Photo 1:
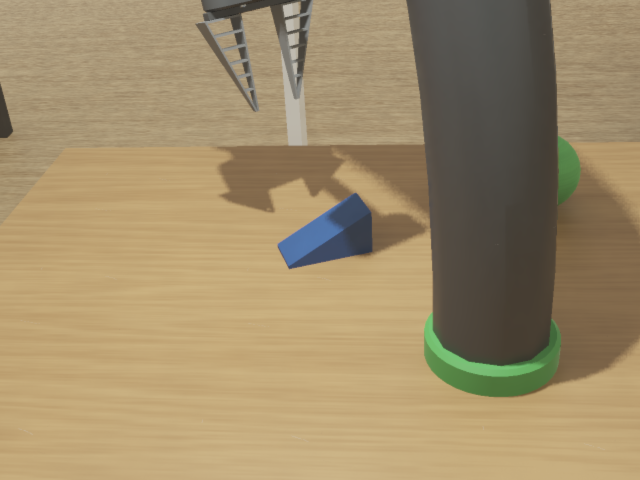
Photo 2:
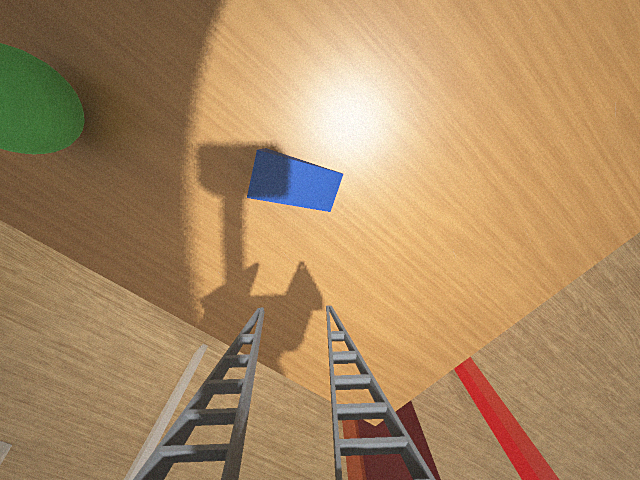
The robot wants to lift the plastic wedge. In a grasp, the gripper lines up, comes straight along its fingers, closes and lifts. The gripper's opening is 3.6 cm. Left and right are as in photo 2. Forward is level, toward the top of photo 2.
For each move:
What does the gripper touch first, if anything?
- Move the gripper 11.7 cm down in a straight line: The table
